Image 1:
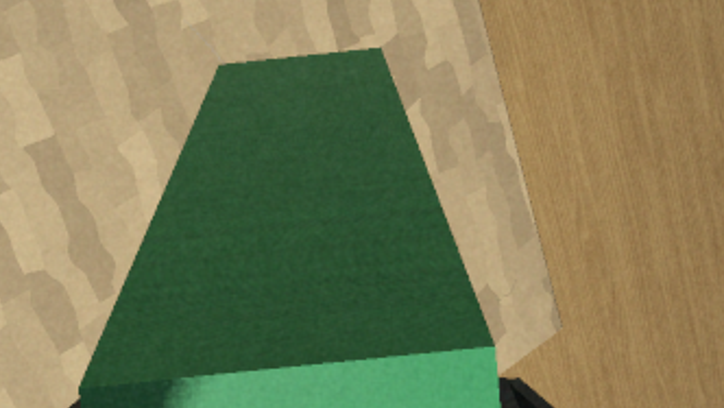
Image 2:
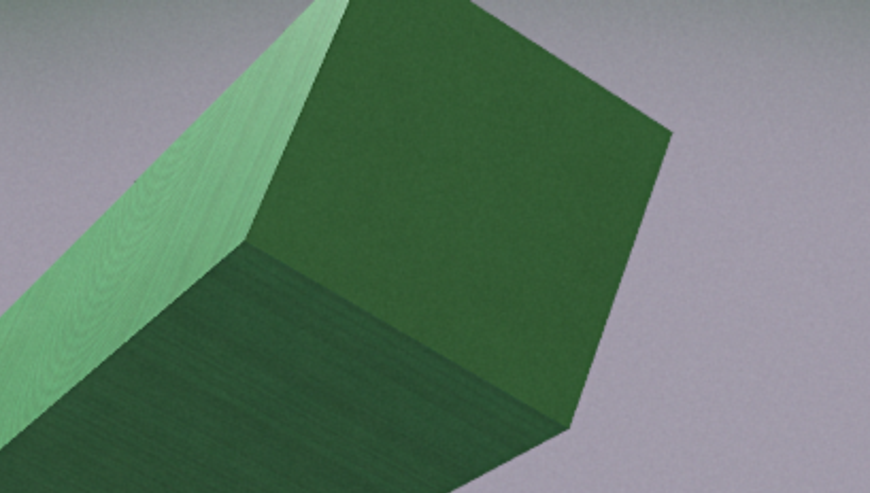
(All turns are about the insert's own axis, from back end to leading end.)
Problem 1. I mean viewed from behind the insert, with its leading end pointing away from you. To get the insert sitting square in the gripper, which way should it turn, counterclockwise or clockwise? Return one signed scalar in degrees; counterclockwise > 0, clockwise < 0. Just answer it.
-6
